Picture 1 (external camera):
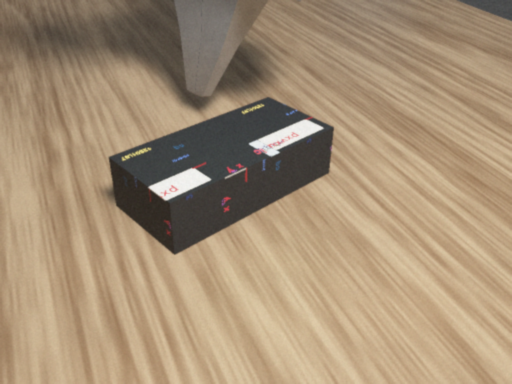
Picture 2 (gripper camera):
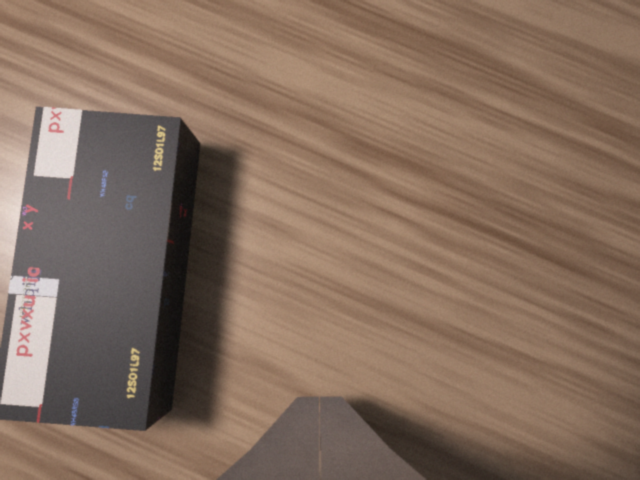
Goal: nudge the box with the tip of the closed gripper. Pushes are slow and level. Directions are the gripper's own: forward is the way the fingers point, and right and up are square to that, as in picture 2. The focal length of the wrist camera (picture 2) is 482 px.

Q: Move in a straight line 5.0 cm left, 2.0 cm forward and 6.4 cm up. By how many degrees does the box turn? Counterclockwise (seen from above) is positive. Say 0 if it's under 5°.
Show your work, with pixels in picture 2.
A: The push goes from [319, 404] to [160, 186].
In picture 2, it goes mostly up.
The center of mass is at [107, 265].
The push's line passes right of the center of mass.
Pushing up, right of the center of mass, turns it counterclockwise.
Answer: 20
